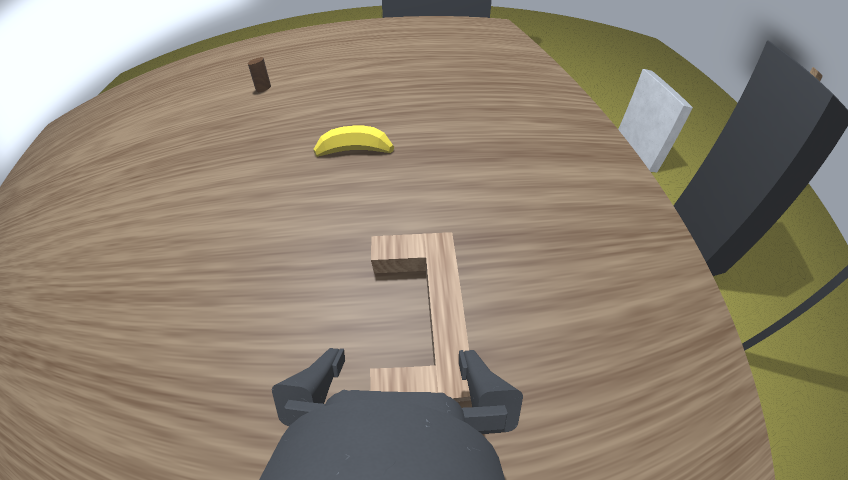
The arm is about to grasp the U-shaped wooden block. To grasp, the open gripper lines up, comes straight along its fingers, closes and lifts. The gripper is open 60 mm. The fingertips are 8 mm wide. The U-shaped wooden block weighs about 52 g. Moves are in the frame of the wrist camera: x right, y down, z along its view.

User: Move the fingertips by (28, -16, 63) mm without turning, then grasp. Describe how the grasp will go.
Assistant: It's held firmly, and lifts cleanly.
